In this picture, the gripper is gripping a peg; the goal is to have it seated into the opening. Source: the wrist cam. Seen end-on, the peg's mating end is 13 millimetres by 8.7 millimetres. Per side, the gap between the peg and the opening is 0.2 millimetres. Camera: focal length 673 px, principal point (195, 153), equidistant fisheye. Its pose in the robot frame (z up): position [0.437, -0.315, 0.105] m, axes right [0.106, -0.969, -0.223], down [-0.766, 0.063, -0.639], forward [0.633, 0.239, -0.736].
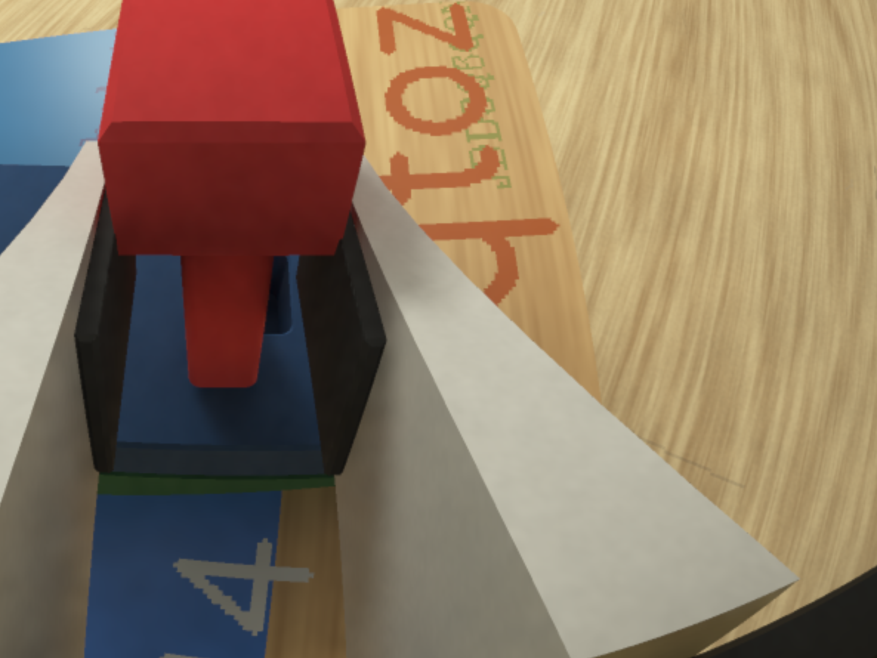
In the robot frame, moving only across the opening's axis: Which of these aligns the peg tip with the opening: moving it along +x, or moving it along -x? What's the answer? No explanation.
+x
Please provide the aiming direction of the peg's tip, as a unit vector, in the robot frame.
[-0.05, 0.20, -0.98]
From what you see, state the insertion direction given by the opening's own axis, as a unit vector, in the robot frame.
[-0.02, 0.24, -0.97]
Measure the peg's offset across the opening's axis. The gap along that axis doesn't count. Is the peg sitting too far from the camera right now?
No
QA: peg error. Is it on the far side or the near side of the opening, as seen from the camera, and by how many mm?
Near side, 9.4 mm
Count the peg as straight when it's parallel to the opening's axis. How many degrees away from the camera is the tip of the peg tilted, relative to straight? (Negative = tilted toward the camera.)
-1.5°
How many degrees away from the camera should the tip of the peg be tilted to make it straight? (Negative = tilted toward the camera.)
1.5°
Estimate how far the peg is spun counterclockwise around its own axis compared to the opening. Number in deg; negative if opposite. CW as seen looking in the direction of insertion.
0.0
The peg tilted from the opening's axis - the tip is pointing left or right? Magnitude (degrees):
Right, 2.6°
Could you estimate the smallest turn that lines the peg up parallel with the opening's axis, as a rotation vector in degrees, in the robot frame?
[3, -2, 0]
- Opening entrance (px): (258, 289)
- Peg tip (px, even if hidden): (222, 344)
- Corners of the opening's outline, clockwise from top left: (225, 249), (287, 250), (293, 333), (225, 332)
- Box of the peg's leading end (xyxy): [193, 306, 251, 384]
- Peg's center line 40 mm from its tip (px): (228, 130)
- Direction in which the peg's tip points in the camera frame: [0.02, 0.68, 0.74]
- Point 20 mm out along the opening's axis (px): (274, 205)
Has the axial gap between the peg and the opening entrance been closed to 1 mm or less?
Yes
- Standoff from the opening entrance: 0.5 mm
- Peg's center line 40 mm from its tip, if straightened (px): (248, 142)
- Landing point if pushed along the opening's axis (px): (222, 345)
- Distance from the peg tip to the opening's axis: 10.0 mm
